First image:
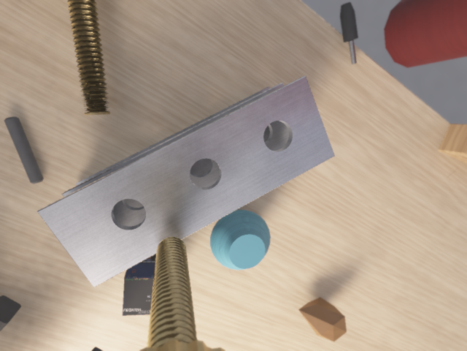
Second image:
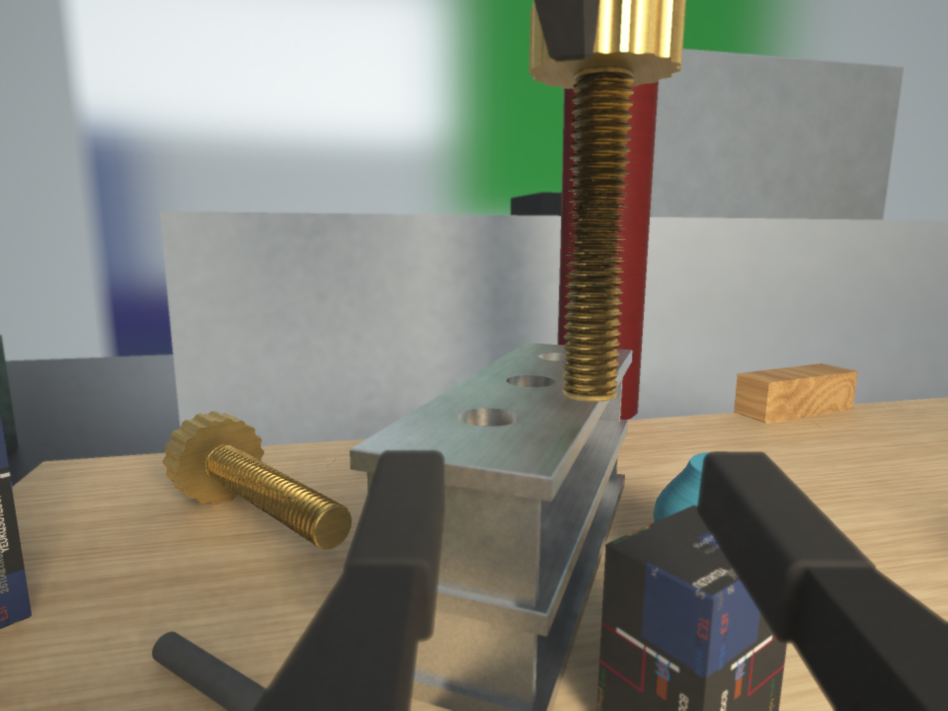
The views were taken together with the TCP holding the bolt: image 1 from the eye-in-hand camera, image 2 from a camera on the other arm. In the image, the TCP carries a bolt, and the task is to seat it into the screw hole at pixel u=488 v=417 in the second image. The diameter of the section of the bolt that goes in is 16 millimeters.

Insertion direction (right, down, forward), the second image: [-0.01, 0.98, 0.20]
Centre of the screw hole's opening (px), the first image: (128, 214)
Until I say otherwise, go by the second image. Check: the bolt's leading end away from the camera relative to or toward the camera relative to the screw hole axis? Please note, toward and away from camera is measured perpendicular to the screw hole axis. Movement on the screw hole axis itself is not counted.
Away
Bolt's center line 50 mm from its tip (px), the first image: (172, 310)
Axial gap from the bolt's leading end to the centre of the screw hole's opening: 7 mm
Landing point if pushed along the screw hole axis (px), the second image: (588, 416)
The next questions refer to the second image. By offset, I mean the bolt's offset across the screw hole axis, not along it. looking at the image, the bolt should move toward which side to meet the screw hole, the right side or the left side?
the left side
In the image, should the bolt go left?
Yes
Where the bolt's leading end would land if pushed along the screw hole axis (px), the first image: (171, 244)
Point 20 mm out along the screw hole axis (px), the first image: (122, 229)
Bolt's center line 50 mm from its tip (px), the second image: (597, 215)
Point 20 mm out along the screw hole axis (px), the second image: (489, 348)
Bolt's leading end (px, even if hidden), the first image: (171, 249)
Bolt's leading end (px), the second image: (589, 394)
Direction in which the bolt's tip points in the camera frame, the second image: [-0.01, 0.98, 0.20]
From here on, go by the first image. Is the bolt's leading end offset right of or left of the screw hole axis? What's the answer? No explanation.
Right
